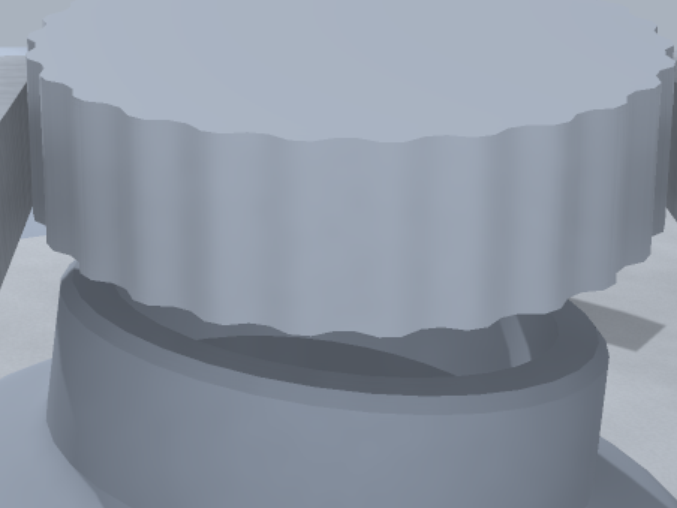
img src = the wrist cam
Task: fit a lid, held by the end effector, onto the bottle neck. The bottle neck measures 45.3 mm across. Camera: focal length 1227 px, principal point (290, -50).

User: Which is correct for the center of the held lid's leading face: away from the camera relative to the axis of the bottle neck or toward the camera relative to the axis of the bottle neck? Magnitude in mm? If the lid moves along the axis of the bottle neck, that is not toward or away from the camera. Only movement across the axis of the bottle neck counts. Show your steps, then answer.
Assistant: Leading end at (345, 179), bottle neck at (333, 290)
Gap along the axis ≈ 9.1 mm
Pushed straight on, it lands at (333, 286)
Its miss has a component of 4.6 px away from the camera
Scale that way ≈ 3.52 px/mm
Offset = 4.6 / 3.52 = 1.3 mm
Answer: Away, 1.3 mm

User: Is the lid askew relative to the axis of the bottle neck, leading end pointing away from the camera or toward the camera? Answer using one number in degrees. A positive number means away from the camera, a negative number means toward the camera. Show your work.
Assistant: If it were straight, the lid would be seen about 78° from end-on
It's seen about 68° from end-on
Its upper end leans 78 - 68 = 10° toward the camera, so its leading end points away from the camera
Answer: 10

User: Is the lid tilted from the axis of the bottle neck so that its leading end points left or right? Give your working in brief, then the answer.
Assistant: Leading end at (345, 179)
10 mm back along its center line: (346, 66)
If it were straight, that would be at (359, 62)
The difference has a component of 12.0 px left
At about 11.97 px/mm, that's 12.0 / 11.97 = 1.0 mm
Its upper end leans asin(1.0 / 10) = 6° that way, so its leading end points right
Answer: Right

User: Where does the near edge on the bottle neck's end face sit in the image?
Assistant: (322, 387)

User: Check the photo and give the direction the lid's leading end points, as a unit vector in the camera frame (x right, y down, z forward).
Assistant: [0.00, 0.98, 0.21]
